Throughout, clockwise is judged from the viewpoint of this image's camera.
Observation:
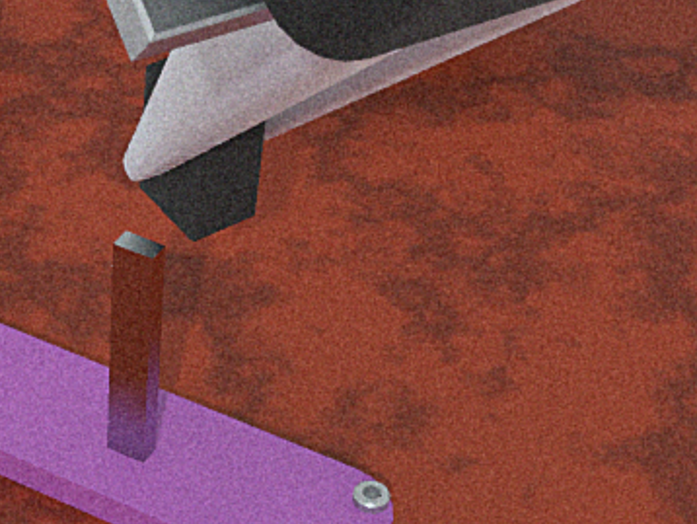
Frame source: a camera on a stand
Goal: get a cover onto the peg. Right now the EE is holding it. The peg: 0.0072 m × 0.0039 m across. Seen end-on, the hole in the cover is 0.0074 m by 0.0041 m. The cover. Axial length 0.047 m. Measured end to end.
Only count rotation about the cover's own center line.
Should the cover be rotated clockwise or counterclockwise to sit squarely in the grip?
Clockwise
